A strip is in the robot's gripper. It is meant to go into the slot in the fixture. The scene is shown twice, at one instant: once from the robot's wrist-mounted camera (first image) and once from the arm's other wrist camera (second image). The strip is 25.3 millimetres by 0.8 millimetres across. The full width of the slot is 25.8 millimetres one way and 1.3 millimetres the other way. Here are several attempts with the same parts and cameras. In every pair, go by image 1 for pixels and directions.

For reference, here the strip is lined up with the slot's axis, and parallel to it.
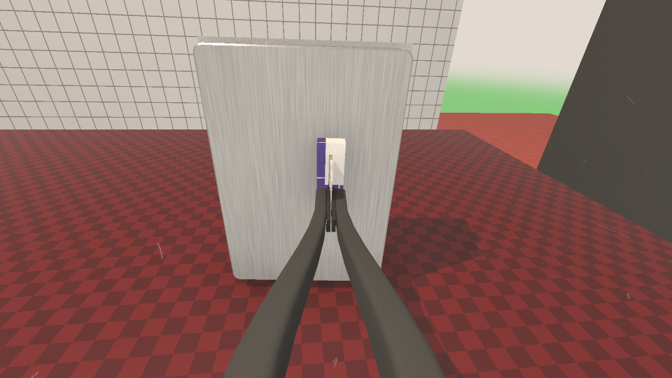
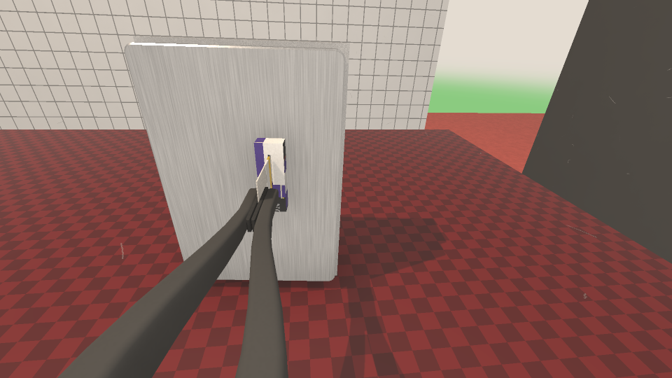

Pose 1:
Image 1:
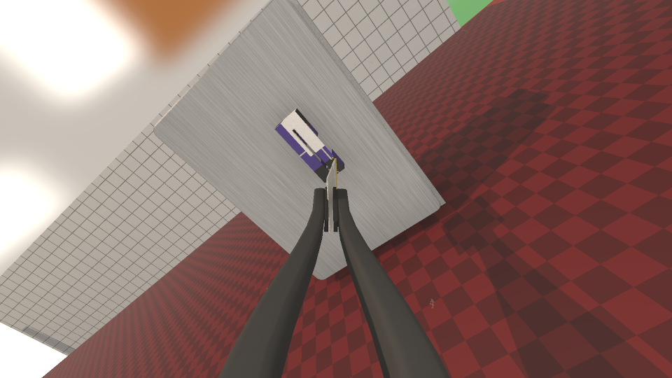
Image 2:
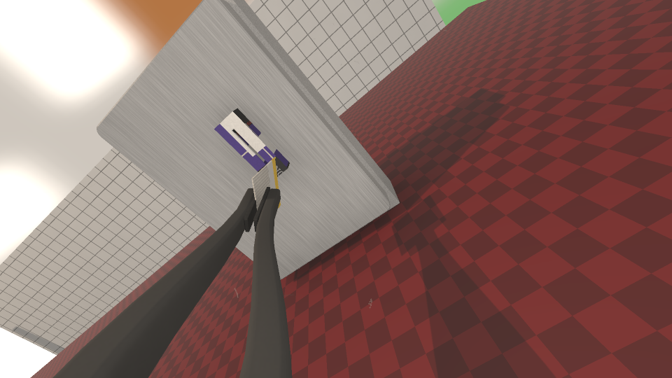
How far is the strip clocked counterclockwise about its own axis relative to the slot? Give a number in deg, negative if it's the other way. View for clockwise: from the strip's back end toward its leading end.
-37
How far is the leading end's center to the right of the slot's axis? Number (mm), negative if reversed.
14.0
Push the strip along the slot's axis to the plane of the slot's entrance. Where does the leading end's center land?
(336, 175)
